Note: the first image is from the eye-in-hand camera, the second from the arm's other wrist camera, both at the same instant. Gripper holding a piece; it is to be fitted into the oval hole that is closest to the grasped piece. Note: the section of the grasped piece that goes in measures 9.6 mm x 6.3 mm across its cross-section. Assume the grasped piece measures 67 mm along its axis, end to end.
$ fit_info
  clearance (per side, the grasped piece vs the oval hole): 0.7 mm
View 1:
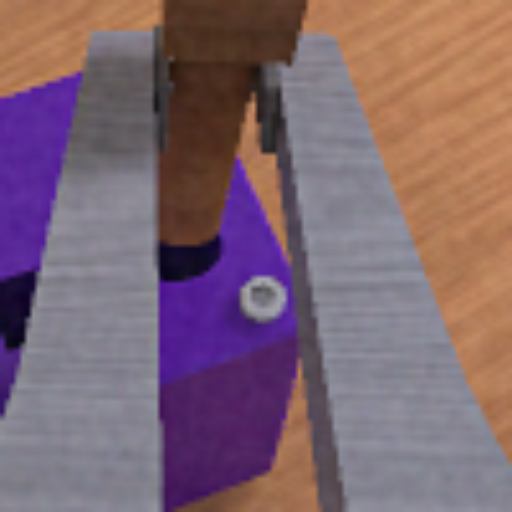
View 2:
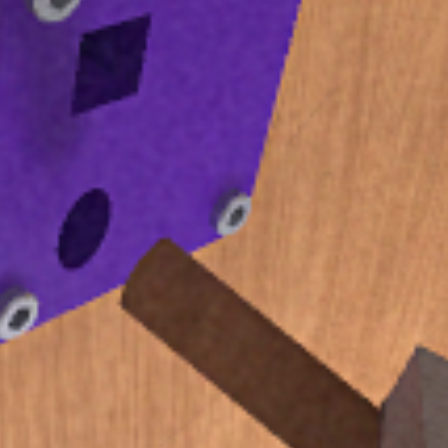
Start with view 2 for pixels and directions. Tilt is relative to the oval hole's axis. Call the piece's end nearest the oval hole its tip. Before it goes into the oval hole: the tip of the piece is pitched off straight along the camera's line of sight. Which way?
Toward the lens

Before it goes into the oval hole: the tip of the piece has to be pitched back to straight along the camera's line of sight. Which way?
Away from the lens

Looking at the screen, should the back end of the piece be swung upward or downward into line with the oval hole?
upward

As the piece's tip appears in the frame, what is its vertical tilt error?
Tip tilted up

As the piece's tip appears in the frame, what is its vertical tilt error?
Tip tilted up

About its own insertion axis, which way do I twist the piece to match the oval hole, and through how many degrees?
Counterclockwise, through 22 degrees.

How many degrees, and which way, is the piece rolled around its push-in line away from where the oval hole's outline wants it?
22° clockwise.
